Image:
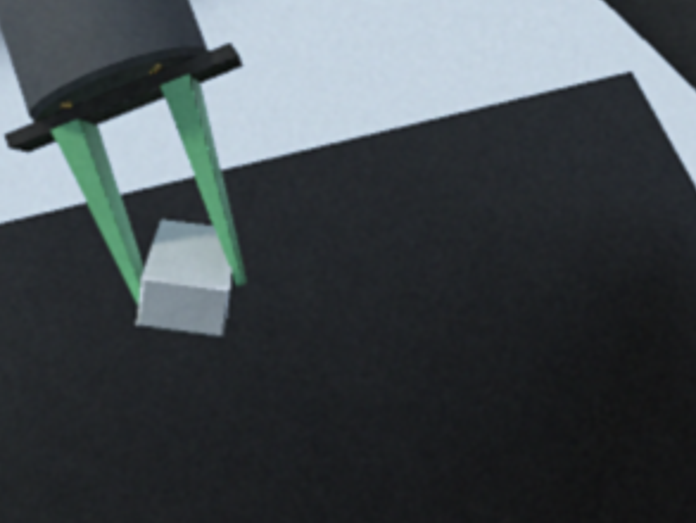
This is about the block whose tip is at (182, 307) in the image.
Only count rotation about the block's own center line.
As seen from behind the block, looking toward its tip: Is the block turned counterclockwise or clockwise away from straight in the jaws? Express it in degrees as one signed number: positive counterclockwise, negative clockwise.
+29

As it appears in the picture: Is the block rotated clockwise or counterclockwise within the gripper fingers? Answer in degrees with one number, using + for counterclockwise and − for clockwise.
-29
